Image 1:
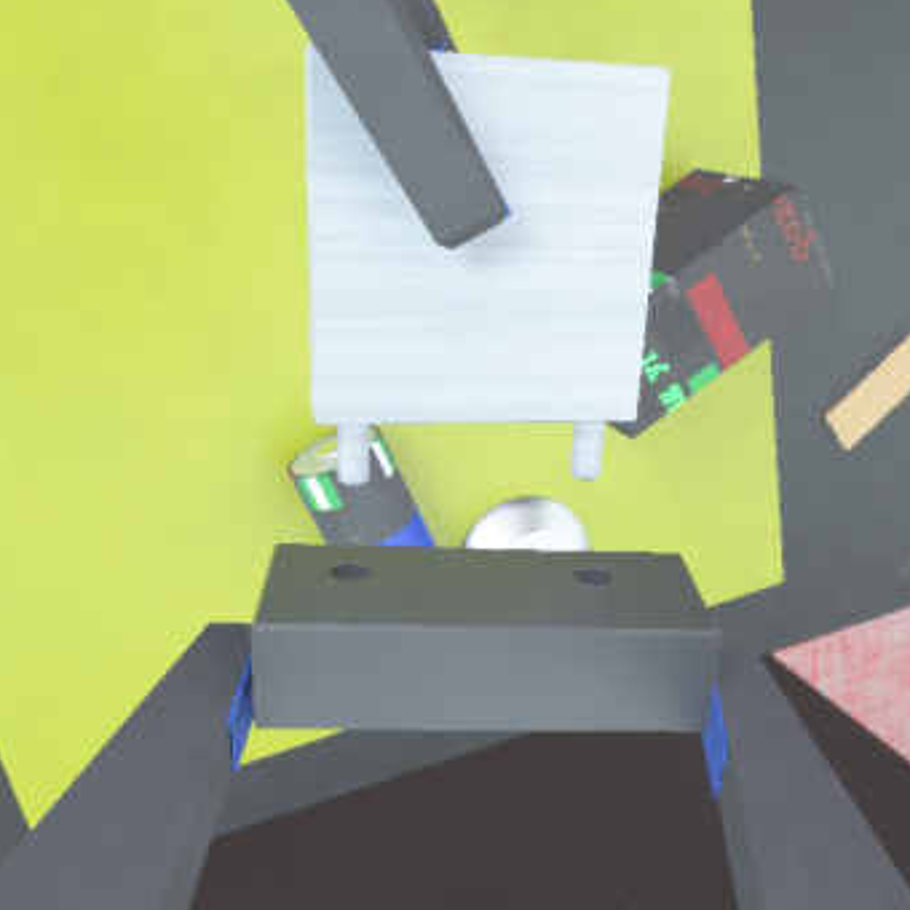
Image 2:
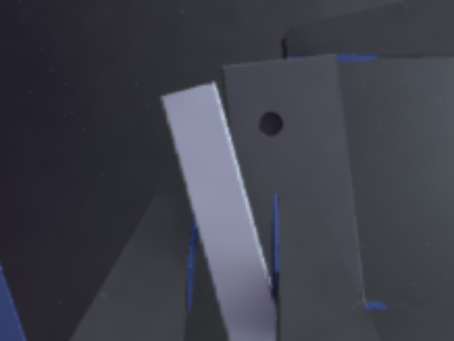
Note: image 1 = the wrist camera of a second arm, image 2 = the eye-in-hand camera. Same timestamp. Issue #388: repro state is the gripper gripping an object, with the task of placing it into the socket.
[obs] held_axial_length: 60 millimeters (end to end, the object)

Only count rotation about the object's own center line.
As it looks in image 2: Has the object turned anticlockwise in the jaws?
Yes

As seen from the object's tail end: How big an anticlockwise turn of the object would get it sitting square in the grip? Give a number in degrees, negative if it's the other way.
-18
